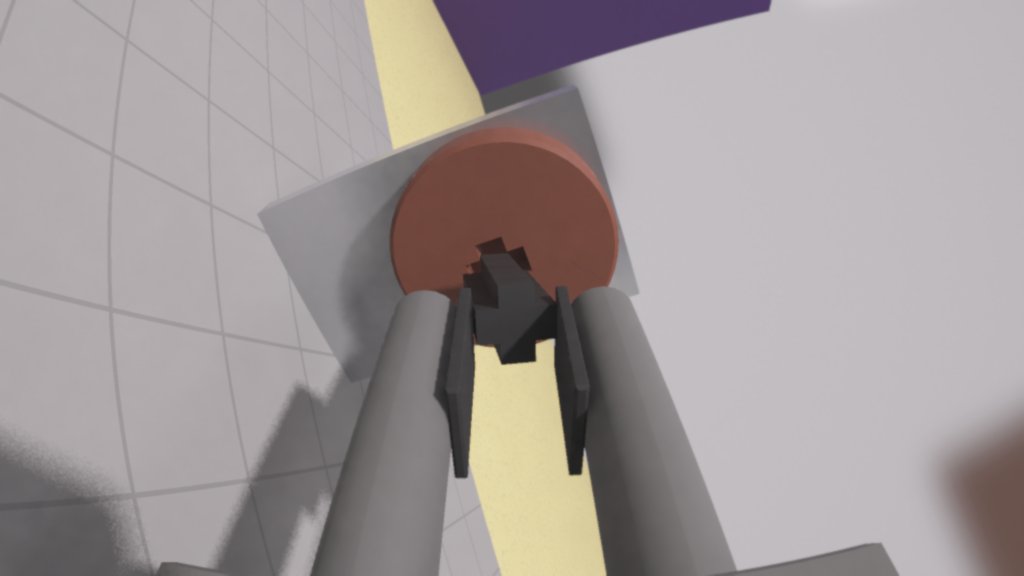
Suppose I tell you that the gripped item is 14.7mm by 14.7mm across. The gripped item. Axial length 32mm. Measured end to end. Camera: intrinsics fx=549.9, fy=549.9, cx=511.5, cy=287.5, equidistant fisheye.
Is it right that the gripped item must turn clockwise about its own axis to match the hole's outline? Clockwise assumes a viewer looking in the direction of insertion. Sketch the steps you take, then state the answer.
Across its tip, its midline runs from (463, 287) to (526, 283)
Matched to the hole, that would run from (465, 297) to (524, 273)
So it's rolled about 19° clockwise
Final answer: No
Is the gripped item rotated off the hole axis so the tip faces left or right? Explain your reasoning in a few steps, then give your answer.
Tip at (495, 285)
30 mm back along its center line: (516, 322)
If it were straight, that would be at (493, 357)
The difference has a component of 21.9 px right
At about 5.49 px/mm, that's 21.9 / 5.49 = 4.0 mm
Its rear end leans asin(4.0 / 30) = 8° that way, so its tip points left
Final answer: Left
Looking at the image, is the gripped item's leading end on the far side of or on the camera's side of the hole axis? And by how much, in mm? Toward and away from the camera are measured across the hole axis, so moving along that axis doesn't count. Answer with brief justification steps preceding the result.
Tip at (495, 285), hole at (498, 267)
Gap along the axis ≈ 9.2 mm
Pushed straight in, it lands at (495, 268)
Its miss has a component of 0.9 px away from the camera
Scale that way ≈ 3.68 px/mm
Offset = 0.9 / 3.68 = 0.2 mm
Final answer: 0.2 mm to the far side
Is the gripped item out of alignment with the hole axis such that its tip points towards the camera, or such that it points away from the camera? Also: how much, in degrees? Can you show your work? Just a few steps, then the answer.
Tip at (495, 285)
30 mm back along its center line: (516, 322)
If it were straight, that would be at (493, 357)
The difference has a component of 32.5 px towards the camera
At about 4.64 px/mm, that's 32.5 / 4.64 = 7.0 mm
Its rear end leans asin(7.0 / 30) = 13° that way, so its tip points away from the camera
Final answer: 13° away
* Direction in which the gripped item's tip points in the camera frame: [-0.16, -0.23, 0.96]
